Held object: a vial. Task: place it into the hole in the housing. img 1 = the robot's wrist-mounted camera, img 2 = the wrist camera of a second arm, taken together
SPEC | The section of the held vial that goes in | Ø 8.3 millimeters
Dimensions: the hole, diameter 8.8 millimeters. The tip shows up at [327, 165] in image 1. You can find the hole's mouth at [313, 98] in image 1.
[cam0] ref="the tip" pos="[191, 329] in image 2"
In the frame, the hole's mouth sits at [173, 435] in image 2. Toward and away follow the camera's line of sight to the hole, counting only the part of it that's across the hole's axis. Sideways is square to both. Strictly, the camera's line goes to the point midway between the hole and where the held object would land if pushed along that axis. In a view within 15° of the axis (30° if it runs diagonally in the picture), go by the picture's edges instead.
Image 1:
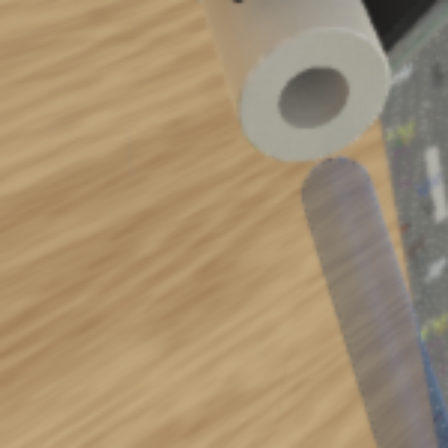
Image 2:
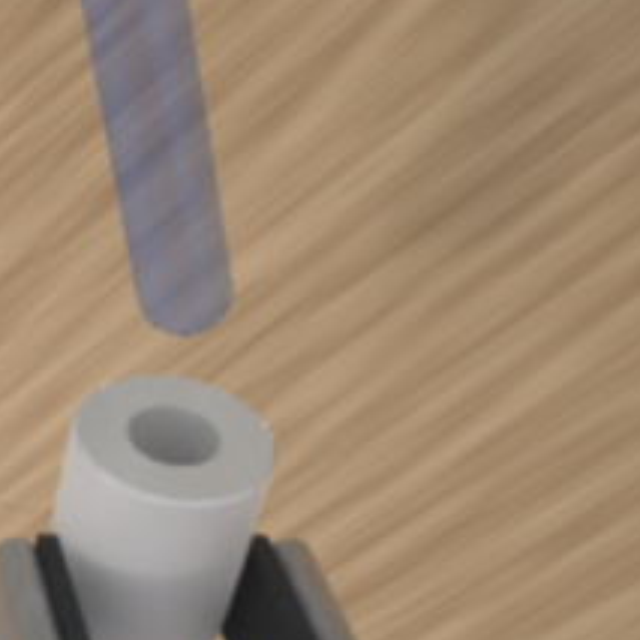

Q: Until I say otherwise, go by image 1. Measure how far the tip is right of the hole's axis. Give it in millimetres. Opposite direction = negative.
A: -1.1
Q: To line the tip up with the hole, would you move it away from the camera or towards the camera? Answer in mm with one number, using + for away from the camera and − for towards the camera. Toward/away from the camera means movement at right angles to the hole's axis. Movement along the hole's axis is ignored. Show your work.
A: Image 1: tip at [327, 165], hole at [313, 98]
Image 2: tip at [191, 329], hole at [173, 435]
Let g be the gap along the axis, d the offset away from image 1's camera, and s the offset to the right in image 1
s ≈ -1.1 mm
In image 1 it looks 8.0 mm out along the axis: 0.58 g + 0.81 d = 8.0
In image 2 it looks -0.9 mm across the axis (right is positive): -0.98 d - 0.17 s = -0.9
Solving: g = 12.2 mm, d = 1.1 mm
So: -1.1
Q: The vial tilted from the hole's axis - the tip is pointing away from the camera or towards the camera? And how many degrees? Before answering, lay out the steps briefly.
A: Tip at [327, 165]
30 mm back along its center line: [395, 379]
If it were straight, that would be at [385, 325]
The difference has a component of 66.7 px away from the camera
At about 6.32 px/mm, that's 66.7 / 6.32 = 10.6 mm
Its rear end leans asin(10.6 / 30) = 21° that way, so its tip points towards the camera
So: towards, 21 degrees
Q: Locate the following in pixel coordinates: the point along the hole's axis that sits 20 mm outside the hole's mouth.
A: [348, 192]
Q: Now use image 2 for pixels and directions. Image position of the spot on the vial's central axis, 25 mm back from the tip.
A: [147, 80]
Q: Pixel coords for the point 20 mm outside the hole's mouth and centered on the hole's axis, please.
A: [217, 271]
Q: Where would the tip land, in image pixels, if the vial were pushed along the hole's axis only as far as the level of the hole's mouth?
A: [165, 424]
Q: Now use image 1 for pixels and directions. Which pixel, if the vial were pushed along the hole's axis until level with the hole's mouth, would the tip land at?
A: [307, 109]
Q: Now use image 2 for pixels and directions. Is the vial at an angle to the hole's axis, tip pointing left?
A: no
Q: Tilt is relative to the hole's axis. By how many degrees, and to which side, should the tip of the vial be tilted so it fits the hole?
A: 20° to the left
